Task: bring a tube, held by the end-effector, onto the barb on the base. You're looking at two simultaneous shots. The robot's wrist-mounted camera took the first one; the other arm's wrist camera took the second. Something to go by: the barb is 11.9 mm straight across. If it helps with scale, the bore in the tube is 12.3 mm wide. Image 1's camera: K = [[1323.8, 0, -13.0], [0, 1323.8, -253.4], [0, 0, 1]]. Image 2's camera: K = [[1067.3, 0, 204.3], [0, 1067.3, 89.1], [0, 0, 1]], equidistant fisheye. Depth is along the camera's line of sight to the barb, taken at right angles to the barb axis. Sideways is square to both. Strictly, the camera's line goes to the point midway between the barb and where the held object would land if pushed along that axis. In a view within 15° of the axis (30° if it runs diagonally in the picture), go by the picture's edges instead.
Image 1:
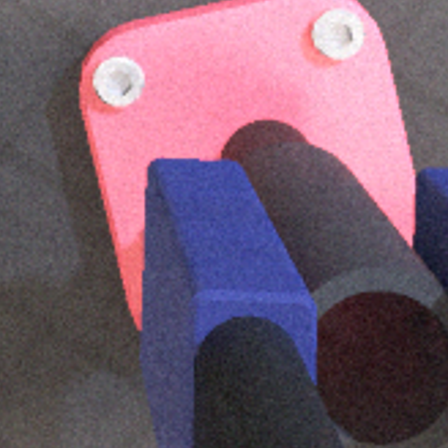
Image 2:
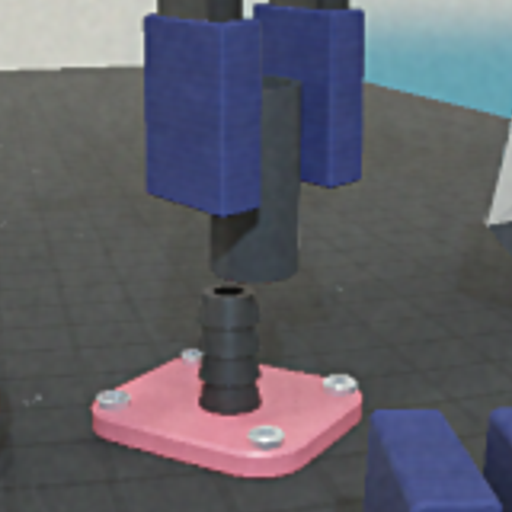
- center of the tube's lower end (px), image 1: [290, 216]
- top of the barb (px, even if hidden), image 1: [297, 243]
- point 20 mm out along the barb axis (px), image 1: [333, 337]
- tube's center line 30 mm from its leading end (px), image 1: [367, 347]
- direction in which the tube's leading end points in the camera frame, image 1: [0.02, -0.01, 1.00]
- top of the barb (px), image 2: [228, 291]
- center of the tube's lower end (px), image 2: [254, 268]
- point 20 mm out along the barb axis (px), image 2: [227, 182]
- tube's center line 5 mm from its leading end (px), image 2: [254, 241]
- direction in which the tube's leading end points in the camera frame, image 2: [0.01, 0.98, 0.18]
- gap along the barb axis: 4.9 mm
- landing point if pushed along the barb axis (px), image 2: [254, 294]
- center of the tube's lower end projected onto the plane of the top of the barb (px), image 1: [283, 197]
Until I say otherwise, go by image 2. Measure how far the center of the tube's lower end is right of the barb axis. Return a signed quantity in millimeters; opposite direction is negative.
4.7
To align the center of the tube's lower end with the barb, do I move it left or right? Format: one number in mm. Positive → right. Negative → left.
-4.7
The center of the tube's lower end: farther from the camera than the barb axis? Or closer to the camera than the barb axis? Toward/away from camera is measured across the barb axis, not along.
closer
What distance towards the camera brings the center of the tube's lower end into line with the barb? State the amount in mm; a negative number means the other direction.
-2.5
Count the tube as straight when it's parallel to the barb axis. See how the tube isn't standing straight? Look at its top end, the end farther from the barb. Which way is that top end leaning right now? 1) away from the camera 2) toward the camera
2
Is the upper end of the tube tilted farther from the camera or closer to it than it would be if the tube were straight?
closer
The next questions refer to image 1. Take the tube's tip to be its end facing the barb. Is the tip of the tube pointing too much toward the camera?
No
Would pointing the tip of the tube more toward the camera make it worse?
No
